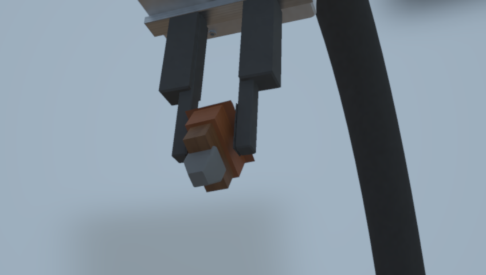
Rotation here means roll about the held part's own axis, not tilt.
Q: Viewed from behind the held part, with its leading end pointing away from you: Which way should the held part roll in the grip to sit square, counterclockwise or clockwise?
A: counterclockwise
